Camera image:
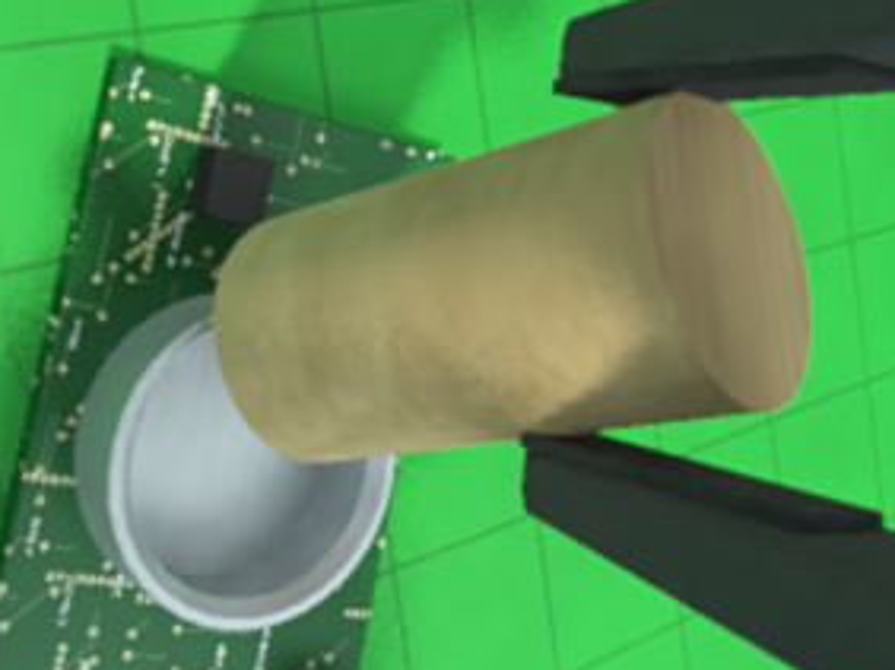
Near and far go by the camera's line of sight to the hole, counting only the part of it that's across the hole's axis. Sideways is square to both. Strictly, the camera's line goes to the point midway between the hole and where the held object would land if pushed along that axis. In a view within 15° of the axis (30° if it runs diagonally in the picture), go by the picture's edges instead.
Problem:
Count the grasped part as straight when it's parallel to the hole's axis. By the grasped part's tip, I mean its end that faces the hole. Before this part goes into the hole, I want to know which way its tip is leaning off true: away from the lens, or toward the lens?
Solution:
Toward the lens
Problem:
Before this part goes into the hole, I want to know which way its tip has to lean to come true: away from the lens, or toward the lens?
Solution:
Away from the lens
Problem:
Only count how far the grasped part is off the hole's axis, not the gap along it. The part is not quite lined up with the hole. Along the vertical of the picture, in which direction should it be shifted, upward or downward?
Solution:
Downward
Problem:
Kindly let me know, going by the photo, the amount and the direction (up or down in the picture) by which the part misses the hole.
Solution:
Up, 17.2 mm
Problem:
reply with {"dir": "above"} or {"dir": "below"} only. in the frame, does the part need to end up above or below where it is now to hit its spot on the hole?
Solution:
{"dir": "below"}
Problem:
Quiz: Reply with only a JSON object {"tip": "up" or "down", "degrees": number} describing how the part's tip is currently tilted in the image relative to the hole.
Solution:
{"tip": "down", "degrees": 20}
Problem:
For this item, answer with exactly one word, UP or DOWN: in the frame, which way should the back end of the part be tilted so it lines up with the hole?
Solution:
DOWN
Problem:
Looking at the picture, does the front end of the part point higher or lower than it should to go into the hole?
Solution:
lower
